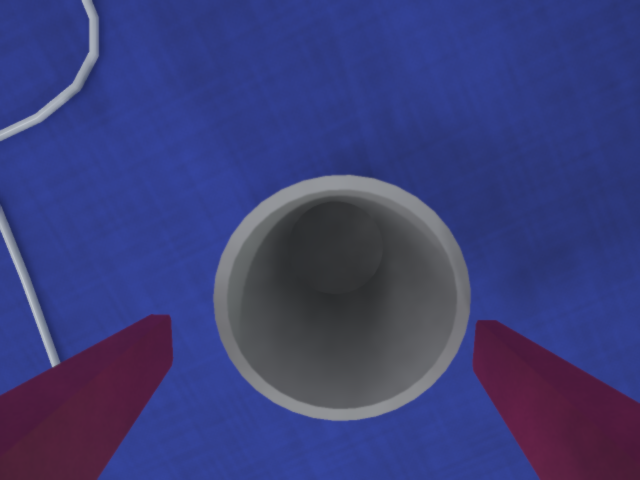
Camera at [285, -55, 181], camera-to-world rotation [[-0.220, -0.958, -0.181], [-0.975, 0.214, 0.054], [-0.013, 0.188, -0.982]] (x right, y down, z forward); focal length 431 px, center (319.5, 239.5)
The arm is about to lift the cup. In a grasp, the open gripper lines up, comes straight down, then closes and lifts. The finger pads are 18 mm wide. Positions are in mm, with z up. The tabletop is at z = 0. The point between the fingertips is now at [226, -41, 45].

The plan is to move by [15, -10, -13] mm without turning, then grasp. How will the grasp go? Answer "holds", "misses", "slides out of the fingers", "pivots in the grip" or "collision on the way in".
holds

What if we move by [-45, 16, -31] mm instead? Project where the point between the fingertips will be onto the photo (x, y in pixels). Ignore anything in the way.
[308, 414]
